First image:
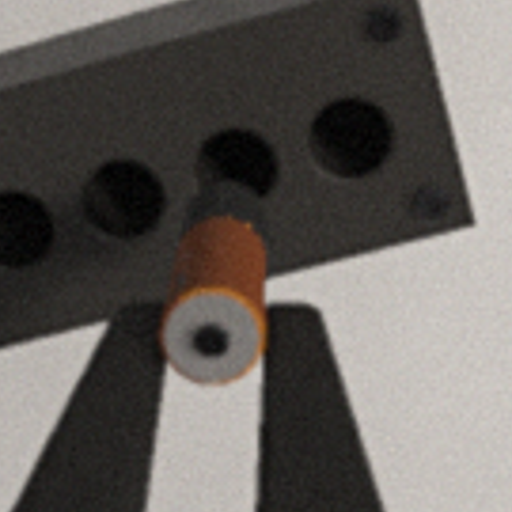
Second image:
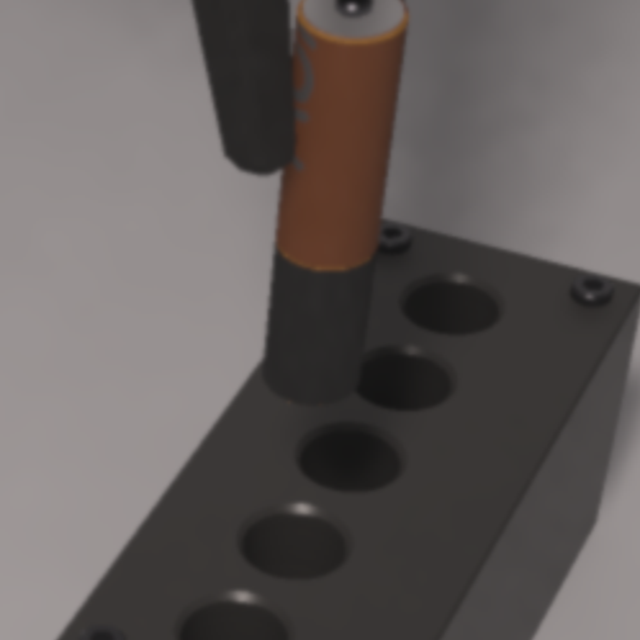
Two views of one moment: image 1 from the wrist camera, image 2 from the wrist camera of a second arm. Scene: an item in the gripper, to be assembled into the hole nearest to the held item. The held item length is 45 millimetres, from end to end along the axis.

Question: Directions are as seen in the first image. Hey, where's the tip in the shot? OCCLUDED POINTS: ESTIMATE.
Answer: (226, 219)
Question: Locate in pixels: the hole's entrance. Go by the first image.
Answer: (234, 170)
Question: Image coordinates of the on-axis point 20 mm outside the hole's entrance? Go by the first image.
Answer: (227, 212)
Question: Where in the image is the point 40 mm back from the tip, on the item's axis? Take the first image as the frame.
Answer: (213, 325)
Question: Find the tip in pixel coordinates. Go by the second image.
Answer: (310, 376)
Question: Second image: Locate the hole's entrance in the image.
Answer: (294, 541)
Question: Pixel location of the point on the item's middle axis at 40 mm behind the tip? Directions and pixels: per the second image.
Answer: (348, 46)
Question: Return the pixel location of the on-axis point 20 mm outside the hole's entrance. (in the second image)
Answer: (307, 401)
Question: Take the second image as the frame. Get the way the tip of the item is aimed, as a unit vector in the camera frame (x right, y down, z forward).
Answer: [0.03, 0.65, 0.76]
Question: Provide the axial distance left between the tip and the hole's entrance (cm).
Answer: 2.3 cm
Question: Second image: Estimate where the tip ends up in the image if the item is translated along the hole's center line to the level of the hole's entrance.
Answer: (295, 541)
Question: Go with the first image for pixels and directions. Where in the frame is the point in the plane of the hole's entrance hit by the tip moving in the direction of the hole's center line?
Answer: (234, 170)
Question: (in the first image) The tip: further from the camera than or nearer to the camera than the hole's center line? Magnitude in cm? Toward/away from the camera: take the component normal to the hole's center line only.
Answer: 0.0 cm
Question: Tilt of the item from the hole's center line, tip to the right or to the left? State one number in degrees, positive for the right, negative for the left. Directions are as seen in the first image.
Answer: -1
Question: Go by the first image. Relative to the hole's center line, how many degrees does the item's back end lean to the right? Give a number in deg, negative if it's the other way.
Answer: +1
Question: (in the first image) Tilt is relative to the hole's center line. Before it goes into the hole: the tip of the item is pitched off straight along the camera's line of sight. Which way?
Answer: Away from the lens
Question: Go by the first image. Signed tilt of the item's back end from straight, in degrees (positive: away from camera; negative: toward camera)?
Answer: -2°
